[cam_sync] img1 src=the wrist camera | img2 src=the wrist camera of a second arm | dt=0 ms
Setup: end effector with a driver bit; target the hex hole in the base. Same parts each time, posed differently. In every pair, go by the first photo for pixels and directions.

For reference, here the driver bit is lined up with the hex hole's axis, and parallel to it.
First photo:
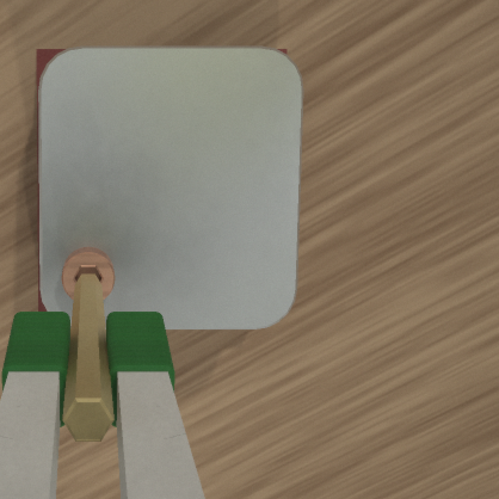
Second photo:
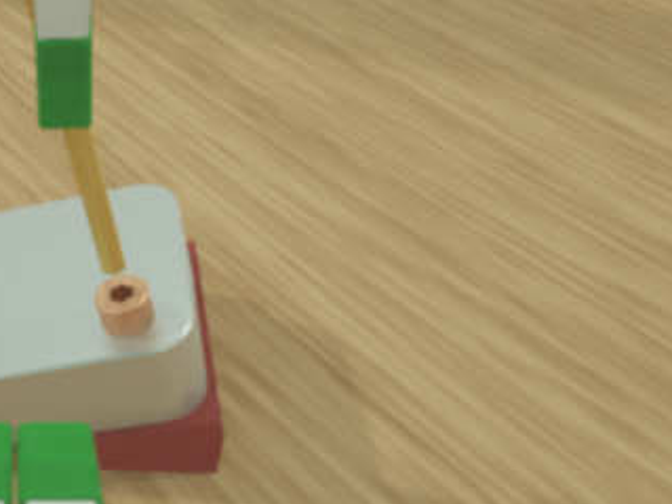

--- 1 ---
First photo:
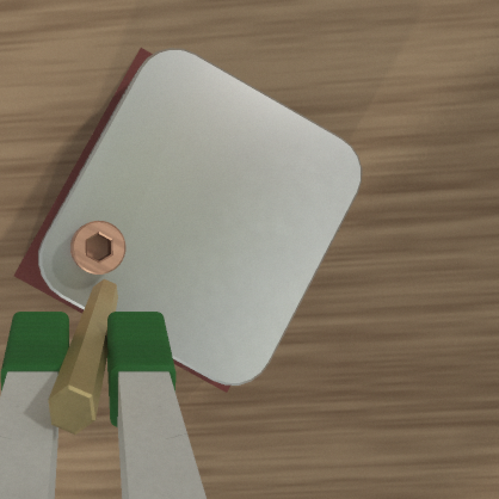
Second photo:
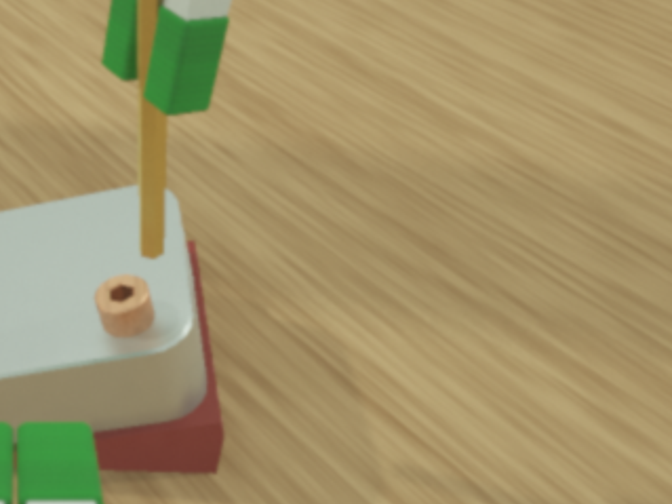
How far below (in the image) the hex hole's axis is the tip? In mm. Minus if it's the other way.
10

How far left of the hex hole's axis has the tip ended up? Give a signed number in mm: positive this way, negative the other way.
-1

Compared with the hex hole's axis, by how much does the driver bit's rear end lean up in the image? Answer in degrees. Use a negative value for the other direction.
-6.6

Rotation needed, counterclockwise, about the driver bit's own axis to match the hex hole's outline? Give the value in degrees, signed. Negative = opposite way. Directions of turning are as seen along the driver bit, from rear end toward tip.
-6.4

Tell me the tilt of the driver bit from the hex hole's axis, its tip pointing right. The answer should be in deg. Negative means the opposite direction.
9.1
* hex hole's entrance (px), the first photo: [99, 247]
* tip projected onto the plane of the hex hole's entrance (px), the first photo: [103, 290]
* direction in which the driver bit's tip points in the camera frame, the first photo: [0.07, -0.07, 0.99]

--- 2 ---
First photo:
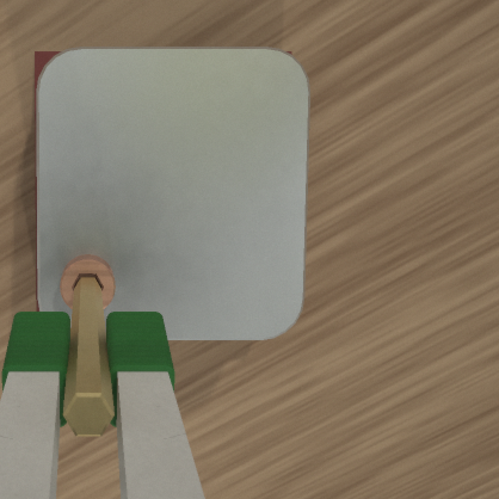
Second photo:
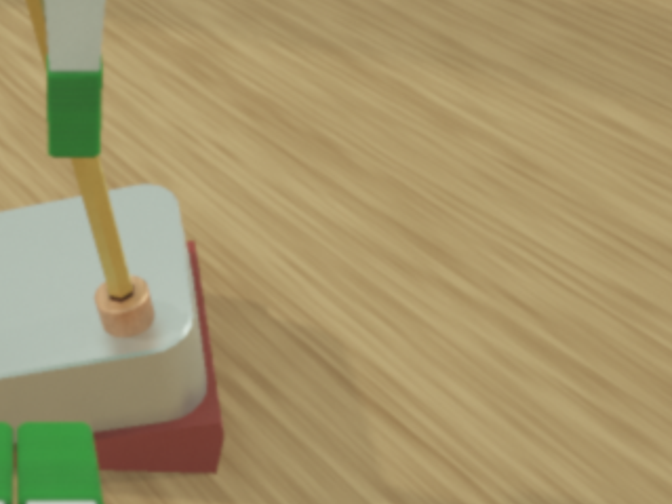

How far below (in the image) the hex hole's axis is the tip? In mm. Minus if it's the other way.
0

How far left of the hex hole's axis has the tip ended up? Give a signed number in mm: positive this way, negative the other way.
0

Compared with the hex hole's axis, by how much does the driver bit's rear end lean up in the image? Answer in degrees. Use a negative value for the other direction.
0.1

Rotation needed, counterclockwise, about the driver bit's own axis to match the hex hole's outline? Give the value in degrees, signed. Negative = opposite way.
0.0

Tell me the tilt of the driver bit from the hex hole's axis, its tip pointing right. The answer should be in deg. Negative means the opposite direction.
-0.1
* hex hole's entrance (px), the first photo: [87, 287]
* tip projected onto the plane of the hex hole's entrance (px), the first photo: [87, 287]
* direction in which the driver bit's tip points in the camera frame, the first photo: [0.00, -0.09, 1.00]

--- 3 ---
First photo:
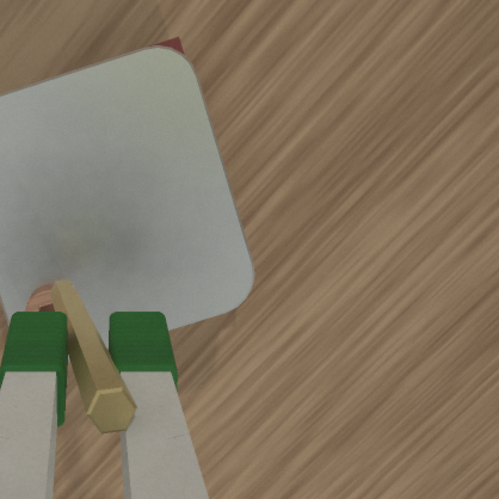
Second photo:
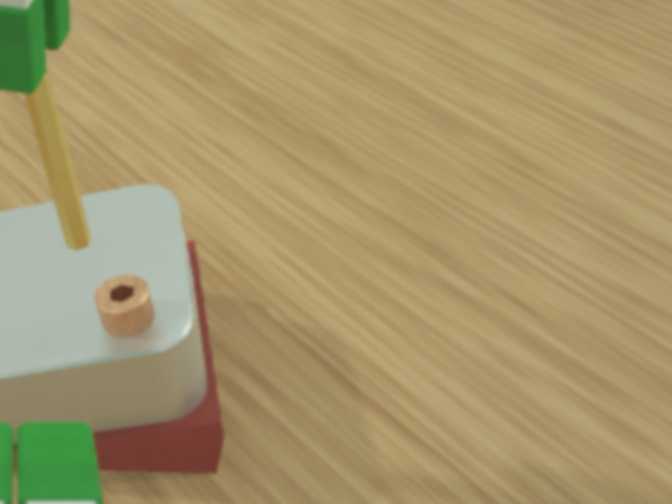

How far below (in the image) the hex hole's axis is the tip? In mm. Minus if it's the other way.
-8

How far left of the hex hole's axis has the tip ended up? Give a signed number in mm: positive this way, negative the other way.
-3

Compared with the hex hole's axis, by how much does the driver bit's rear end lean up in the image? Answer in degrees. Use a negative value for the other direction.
1.8

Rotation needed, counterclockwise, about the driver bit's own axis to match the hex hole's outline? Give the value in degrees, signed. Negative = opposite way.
12.2

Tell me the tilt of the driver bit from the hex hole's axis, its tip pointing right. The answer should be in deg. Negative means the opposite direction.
-6.2
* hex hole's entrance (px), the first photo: [50, 316]
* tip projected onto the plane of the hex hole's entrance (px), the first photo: [64, 281]
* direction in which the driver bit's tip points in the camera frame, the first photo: [-0.11, -0.08, 0.99]
